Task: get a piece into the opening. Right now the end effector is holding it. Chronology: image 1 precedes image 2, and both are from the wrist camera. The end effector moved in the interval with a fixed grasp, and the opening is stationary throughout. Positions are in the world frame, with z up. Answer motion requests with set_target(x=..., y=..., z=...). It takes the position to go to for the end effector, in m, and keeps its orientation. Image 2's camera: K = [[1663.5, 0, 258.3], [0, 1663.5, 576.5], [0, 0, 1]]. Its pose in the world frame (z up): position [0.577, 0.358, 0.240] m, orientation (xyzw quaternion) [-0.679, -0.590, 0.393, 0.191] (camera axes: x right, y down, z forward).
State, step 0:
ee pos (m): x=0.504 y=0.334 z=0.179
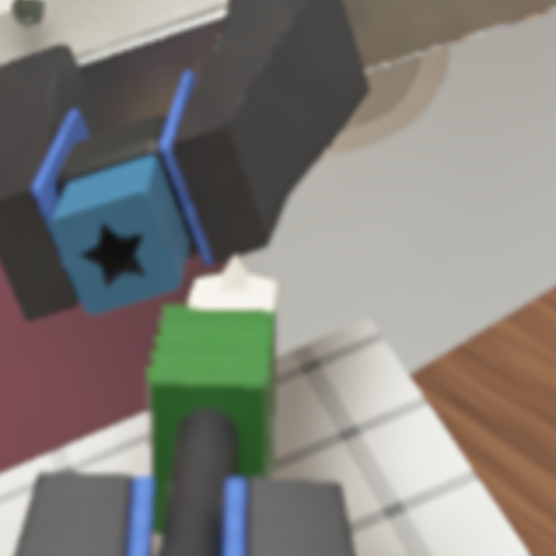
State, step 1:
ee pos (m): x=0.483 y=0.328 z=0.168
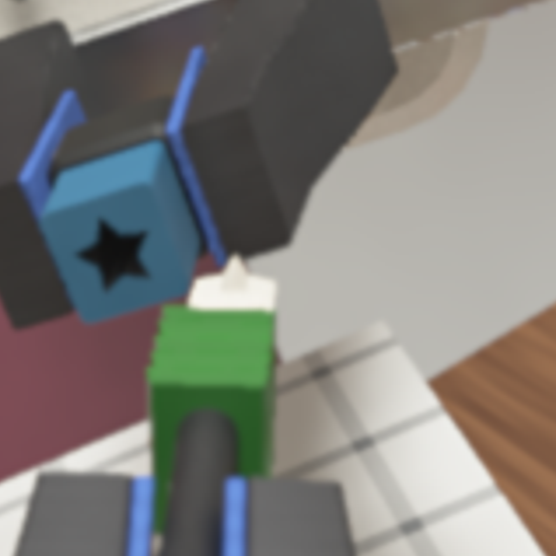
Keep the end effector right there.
set_target(x=0.483, y=0.328, z=0.168)
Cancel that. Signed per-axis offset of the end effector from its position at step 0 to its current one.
x=-0.021 y=-0.006 z=-0.011
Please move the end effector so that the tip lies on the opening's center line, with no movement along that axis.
set_target(x=0.482, y=0.318, z=0.174)
